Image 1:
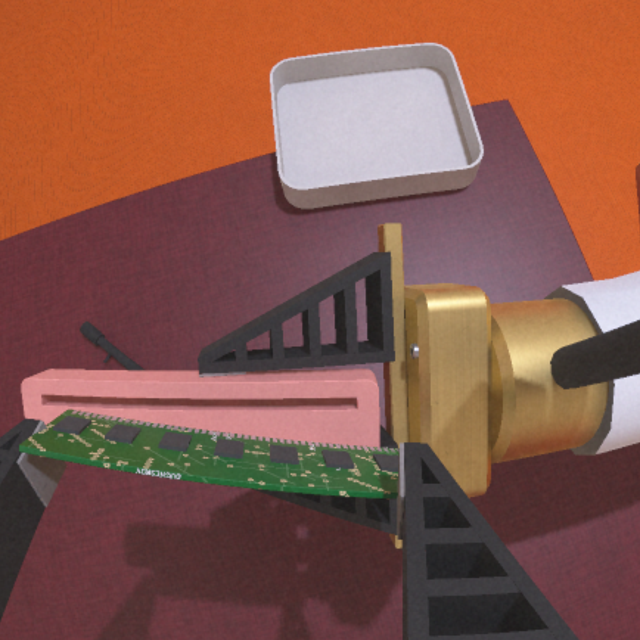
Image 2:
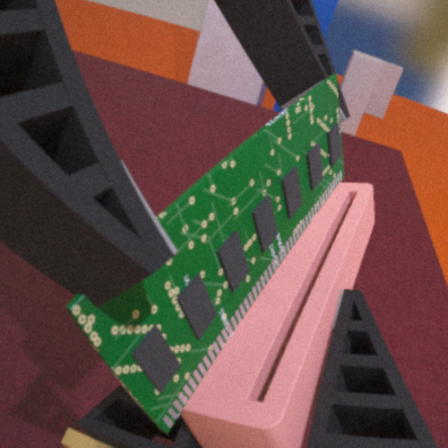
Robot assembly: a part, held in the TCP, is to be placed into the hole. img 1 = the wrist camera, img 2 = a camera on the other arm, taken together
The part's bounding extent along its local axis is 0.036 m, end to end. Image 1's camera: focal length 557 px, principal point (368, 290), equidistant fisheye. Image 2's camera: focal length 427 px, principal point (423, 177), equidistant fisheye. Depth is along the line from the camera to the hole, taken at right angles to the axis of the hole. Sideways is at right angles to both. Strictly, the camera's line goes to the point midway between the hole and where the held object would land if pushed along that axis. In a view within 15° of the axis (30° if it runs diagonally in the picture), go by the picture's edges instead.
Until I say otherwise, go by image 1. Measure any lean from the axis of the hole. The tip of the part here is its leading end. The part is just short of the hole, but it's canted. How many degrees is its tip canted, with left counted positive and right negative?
+8°

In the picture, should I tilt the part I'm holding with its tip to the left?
No

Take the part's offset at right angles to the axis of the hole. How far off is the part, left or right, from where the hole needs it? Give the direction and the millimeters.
15.5 mm right

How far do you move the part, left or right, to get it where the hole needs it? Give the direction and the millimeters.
15.5 mm left

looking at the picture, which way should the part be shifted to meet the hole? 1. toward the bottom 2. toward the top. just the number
2

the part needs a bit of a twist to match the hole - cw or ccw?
ccw

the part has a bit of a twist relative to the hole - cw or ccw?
cw

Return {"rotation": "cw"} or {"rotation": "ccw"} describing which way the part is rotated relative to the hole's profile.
{"rotation": "cw"}

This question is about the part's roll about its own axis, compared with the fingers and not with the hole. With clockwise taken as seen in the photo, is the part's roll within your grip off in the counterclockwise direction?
No

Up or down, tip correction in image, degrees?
Up 2°
